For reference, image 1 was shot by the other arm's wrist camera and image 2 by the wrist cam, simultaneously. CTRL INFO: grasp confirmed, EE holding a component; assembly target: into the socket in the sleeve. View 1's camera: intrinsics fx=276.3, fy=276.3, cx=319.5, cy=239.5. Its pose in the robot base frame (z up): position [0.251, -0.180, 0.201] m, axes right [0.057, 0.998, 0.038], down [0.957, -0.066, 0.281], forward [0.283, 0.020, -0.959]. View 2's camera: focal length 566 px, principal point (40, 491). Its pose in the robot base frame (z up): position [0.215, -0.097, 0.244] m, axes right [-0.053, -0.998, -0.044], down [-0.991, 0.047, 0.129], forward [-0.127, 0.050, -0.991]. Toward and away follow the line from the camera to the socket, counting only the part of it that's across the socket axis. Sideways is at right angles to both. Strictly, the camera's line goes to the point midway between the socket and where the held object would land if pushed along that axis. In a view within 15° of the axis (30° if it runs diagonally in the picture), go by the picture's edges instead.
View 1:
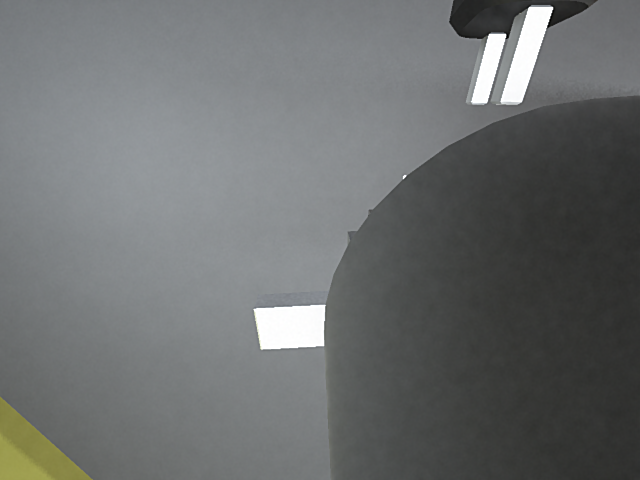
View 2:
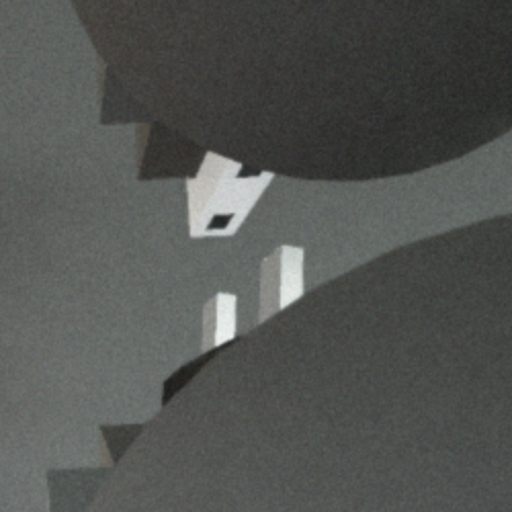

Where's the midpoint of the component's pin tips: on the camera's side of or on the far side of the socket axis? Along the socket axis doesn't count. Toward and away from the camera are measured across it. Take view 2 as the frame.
camera's side

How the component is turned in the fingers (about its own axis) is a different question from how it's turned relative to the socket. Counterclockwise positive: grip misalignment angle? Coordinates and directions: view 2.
-11°

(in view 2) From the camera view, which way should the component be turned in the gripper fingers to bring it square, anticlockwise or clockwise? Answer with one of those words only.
anticlockwise

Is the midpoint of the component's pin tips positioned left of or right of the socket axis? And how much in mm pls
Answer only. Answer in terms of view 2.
right, 1.4 mm

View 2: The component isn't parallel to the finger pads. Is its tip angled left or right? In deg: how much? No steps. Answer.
right, 5 degrees

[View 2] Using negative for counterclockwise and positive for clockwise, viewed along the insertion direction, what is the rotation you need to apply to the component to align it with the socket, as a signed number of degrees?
-11°

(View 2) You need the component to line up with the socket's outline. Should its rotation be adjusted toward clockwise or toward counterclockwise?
It should be adjusted toward counterclockwise.

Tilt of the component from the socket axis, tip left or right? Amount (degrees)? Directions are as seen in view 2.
right, 5 degrees
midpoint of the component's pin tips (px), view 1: (487, 104)
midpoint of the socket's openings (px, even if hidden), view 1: (432, 187)
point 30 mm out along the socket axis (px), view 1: (445, 89)
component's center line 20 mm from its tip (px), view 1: (516, 4)
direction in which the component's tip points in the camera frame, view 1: [-0.05, 0.89, 0.45]
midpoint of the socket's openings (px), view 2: (235, 196)
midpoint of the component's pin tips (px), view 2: (247, 277)
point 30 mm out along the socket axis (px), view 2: (243, 325)
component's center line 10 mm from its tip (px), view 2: (245, 327)
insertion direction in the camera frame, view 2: [-0.04, -1.00, 0.05]
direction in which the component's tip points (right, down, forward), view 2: [0.05, -1.00, 0.05]
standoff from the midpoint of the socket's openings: 25.8 mm
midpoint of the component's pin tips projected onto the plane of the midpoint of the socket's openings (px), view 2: (239, 151)
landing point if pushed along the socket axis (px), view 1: (468, 201)

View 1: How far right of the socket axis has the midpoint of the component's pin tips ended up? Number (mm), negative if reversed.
11.2

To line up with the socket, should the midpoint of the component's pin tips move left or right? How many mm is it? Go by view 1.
left, 11.2 mm
